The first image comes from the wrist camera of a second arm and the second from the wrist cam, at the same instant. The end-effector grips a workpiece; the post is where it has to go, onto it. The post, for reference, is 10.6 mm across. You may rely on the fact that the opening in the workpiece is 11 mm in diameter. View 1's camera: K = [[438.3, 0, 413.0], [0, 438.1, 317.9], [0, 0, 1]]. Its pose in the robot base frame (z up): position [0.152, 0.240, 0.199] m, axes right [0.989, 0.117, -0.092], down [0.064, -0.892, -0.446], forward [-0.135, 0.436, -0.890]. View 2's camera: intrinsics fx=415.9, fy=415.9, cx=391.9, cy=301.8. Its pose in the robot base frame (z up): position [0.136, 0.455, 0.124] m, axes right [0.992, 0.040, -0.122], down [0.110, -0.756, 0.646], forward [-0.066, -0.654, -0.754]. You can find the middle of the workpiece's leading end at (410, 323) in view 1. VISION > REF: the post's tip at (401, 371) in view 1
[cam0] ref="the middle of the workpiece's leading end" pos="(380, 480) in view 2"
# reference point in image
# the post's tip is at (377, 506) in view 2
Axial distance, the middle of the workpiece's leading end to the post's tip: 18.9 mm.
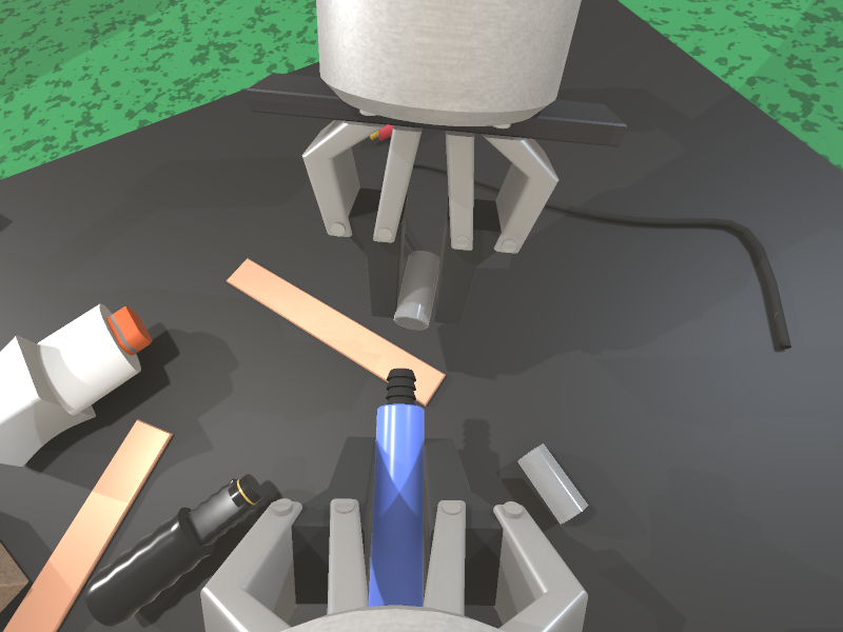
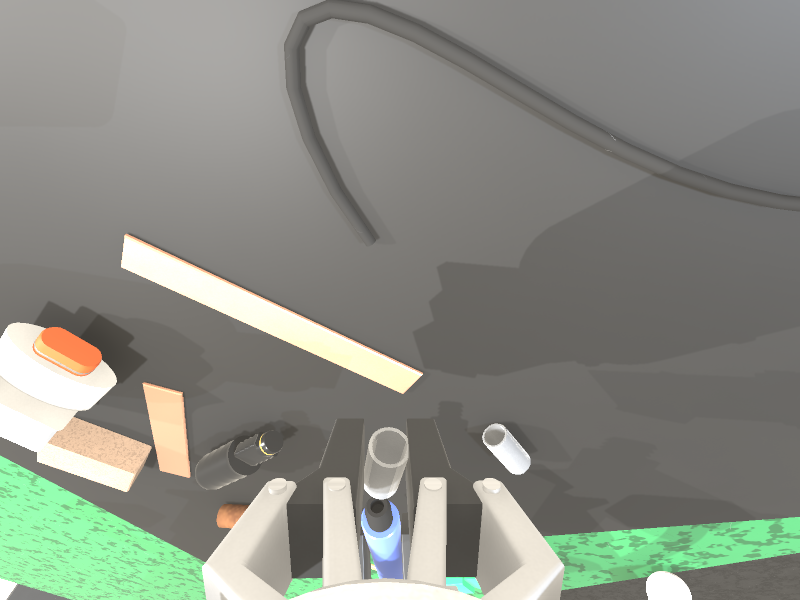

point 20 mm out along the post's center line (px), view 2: (371, 484)
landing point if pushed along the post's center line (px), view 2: (384, 501)
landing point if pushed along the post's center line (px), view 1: (410, 373)
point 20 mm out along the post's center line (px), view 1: (402, 319)
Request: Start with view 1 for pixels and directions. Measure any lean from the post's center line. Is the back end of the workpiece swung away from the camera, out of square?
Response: No
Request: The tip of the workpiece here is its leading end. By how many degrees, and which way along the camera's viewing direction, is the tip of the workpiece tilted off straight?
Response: 2.5° away from the camera
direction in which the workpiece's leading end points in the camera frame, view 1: [-0.20, 0.92, -0.35]
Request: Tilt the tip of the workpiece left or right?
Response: Right
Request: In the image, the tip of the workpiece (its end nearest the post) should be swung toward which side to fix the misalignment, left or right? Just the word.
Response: right
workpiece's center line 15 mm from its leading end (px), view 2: (385, 463)
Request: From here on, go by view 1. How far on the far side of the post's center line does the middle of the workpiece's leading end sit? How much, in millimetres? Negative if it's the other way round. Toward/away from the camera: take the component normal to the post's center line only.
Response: 1.8
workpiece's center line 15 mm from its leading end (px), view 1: (418, 287)
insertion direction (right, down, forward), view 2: [0.07, 0.72, 0.69]
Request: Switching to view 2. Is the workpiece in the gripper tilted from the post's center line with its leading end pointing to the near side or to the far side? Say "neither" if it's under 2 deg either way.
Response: far side
